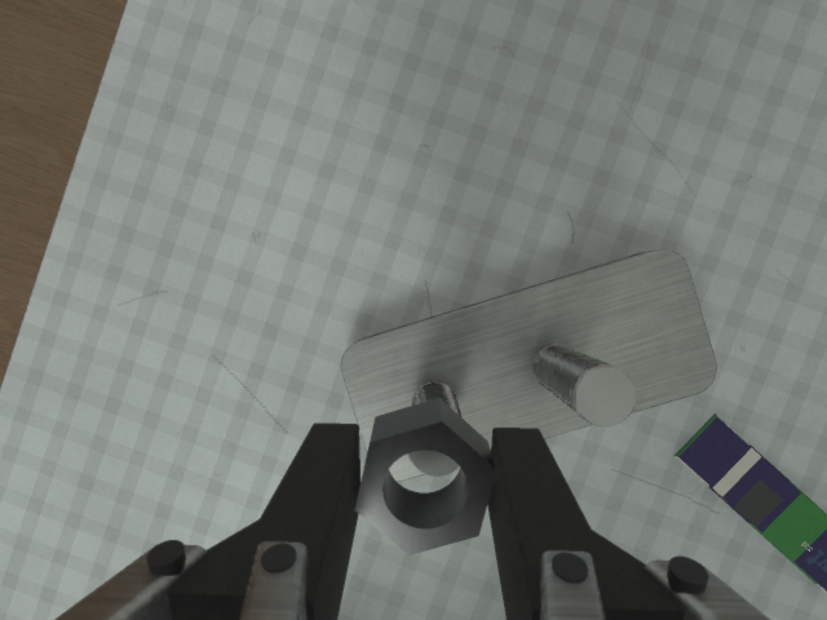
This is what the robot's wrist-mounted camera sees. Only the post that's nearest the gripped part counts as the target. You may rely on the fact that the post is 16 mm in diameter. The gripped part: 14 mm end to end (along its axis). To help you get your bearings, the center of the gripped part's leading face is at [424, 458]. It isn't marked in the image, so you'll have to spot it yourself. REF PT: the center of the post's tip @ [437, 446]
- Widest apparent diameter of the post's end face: 58 px
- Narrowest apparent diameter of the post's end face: 57 px
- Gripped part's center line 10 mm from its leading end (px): [424, 480]
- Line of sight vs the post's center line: 18 degrees
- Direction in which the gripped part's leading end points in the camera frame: [0.01, -0.17, 0.99]
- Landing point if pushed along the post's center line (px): [424, 442]

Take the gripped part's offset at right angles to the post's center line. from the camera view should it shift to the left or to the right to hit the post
to the right

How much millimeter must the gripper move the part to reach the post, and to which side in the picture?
3 mm to the right

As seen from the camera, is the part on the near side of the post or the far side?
near

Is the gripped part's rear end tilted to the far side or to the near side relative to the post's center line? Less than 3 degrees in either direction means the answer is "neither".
Far side

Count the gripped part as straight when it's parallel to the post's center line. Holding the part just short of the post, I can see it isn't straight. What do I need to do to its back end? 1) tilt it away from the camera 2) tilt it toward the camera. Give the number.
2
